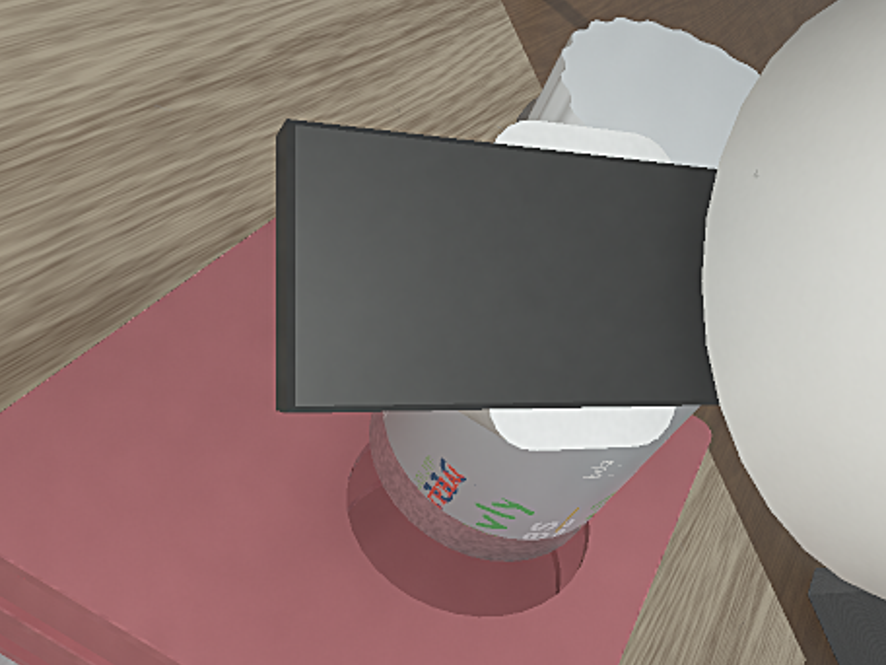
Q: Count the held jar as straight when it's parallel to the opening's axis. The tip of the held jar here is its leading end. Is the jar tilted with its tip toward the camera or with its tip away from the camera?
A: It's tilted 4° with its tip away from the camera.

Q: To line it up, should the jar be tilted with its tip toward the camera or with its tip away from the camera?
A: Tilt it 4° with its tip toward the camera.

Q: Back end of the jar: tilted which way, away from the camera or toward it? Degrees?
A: Toward the camera, 4°

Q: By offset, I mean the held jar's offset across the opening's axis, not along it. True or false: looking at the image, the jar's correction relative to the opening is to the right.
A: True

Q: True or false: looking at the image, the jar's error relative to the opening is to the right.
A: False

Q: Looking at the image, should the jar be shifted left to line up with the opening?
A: No

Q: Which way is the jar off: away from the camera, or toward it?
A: away

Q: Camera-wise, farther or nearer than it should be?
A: Farther

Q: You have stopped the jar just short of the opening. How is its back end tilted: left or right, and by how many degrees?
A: Right, 9°

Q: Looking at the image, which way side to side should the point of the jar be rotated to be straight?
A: Right

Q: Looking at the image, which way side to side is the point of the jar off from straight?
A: Left
